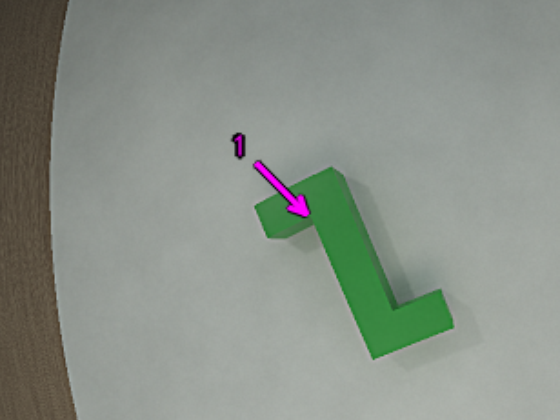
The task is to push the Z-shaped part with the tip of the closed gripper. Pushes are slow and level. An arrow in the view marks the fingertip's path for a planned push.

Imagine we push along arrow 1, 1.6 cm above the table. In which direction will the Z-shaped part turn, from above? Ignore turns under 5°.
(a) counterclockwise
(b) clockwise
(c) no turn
c
